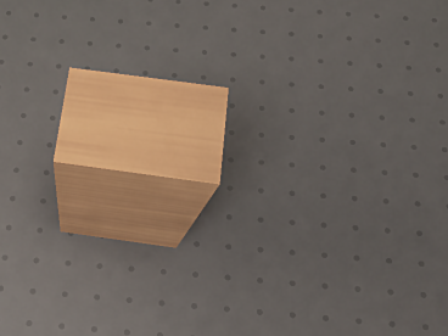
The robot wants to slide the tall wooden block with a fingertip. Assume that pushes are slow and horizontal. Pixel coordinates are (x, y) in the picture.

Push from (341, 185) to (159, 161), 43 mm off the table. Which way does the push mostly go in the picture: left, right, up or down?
left

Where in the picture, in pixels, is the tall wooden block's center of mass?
(130, 171)

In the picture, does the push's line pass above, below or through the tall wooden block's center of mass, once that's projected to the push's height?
Through it

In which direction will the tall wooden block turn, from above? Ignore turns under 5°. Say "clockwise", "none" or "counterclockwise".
none
